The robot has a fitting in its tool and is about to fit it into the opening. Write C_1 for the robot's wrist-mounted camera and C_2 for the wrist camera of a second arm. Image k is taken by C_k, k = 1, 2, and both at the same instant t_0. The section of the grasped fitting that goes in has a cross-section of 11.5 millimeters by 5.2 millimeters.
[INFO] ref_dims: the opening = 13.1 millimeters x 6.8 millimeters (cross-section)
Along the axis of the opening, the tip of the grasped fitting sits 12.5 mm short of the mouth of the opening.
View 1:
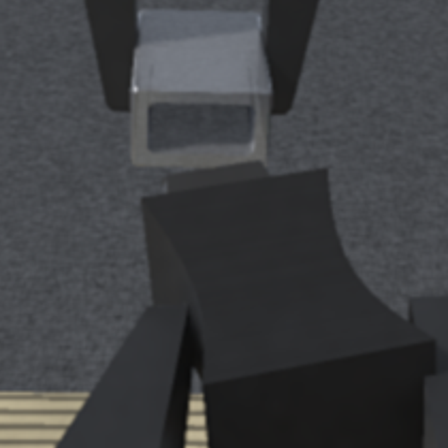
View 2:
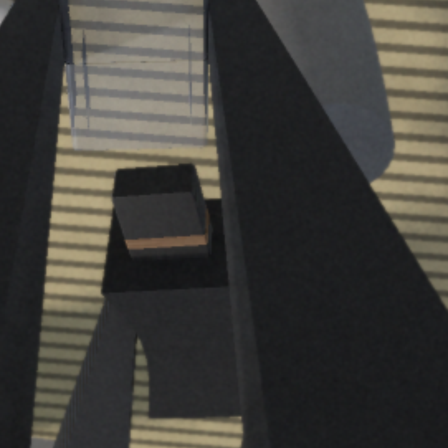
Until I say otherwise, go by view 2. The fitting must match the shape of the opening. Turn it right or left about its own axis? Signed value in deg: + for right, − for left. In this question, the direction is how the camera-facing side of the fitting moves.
6
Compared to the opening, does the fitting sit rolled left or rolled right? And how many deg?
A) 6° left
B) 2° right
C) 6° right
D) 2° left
A
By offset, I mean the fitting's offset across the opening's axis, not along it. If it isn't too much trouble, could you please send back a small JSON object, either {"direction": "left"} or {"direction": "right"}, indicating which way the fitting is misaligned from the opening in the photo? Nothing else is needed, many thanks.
{"direction": "right"}
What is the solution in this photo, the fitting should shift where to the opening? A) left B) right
A
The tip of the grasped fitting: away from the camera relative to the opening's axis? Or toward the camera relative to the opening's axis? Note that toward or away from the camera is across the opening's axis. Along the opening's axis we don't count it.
away
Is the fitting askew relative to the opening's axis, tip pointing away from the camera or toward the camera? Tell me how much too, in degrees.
0°
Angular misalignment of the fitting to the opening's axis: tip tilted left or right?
left
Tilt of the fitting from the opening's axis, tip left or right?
left
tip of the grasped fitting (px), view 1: (214, 186)
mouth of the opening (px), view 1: (201, 129)
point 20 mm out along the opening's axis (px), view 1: (203, 206)
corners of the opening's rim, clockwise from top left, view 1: (147, 102), (256, 104), (253, 155), (146, 153)
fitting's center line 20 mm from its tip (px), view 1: (254, 278)
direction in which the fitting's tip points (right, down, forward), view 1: [-0.25, -0.46, 0.85]
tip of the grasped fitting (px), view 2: (152, 180)
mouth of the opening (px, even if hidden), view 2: (140, 120)
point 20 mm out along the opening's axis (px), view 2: (144, 226)
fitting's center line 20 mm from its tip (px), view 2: (181, 272)
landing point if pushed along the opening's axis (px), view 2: (150, 112)
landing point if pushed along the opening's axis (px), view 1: (212, 140)
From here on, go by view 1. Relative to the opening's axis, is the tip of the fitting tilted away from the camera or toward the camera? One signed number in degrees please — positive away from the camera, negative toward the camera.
-1
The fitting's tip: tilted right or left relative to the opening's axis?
left
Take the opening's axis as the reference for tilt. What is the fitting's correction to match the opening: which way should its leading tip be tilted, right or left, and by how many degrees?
Right, 10 degrees
